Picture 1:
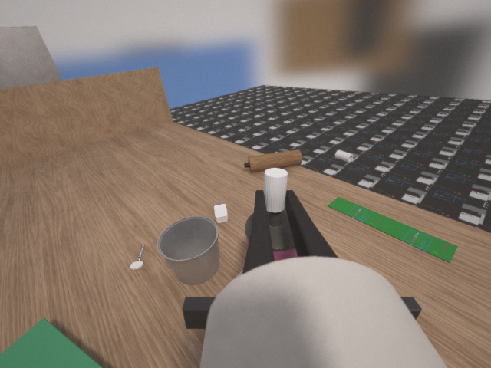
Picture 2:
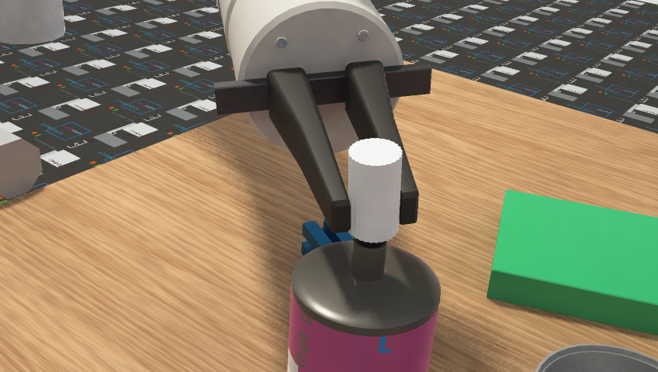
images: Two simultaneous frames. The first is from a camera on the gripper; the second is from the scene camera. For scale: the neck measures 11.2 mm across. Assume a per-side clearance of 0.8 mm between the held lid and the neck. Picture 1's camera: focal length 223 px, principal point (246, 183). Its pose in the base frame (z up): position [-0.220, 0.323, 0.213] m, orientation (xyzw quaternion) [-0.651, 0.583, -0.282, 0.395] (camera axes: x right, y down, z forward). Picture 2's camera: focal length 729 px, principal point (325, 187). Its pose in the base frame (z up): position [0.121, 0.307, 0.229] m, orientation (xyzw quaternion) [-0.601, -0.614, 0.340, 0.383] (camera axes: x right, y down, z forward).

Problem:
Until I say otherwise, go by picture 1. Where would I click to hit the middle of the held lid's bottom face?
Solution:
(273, 206)

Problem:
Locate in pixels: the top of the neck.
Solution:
(274, 209)

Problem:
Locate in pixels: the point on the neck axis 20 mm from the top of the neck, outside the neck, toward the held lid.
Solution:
(274, 188)

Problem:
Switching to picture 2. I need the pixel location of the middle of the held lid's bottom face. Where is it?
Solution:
(373, 227)

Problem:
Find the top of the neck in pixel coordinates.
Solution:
(370, 240)

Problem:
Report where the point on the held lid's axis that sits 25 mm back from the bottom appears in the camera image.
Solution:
(374, 162)

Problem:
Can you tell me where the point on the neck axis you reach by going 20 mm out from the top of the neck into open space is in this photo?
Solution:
(376, 187)

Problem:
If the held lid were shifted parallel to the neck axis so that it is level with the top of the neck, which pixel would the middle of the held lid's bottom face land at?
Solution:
(372, 238)

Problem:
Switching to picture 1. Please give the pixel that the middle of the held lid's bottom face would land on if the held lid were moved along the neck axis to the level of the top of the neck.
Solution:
(273, 210)

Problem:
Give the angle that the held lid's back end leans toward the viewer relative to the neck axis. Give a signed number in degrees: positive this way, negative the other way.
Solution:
-5

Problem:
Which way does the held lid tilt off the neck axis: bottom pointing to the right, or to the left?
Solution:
Left

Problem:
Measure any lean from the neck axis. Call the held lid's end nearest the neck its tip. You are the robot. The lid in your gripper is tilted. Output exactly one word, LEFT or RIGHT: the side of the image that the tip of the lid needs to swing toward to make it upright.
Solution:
RIGHT

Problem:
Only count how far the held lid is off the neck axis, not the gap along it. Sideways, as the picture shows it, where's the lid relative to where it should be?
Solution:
Too far left

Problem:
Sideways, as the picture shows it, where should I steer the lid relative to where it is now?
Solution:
Further right

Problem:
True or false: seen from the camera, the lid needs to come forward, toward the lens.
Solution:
False
